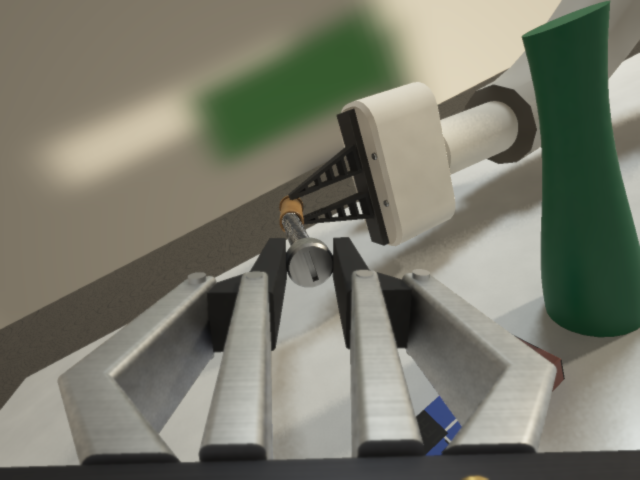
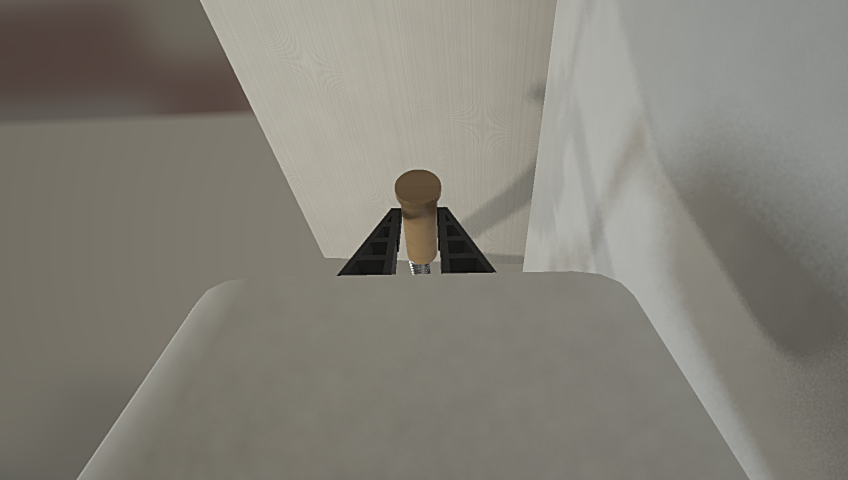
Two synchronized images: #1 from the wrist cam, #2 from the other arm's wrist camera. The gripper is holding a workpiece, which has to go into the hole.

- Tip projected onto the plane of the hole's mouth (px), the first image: (290, 219)
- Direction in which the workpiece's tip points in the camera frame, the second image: [-0.09, -0.64, -0.77]
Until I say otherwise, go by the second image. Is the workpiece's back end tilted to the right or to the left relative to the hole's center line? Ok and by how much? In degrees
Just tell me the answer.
Right, 3 degrees
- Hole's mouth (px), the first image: (291, 222)
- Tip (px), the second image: (418, 255)
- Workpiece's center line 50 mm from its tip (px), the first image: (304, 251)
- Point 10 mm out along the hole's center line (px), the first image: (291, 227)
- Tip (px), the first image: (290, 220)
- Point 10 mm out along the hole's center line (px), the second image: (422, 262)
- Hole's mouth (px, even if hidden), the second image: (422, 251)
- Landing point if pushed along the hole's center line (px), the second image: (417, 251)
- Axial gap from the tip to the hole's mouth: 3.4 mm
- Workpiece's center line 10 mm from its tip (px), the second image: (420, 267)
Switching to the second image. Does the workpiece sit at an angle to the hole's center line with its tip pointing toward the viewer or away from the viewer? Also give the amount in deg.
Away, 6 degrees
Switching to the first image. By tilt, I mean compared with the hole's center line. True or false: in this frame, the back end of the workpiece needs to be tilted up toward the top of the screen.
True
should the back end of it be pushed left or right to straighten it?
left
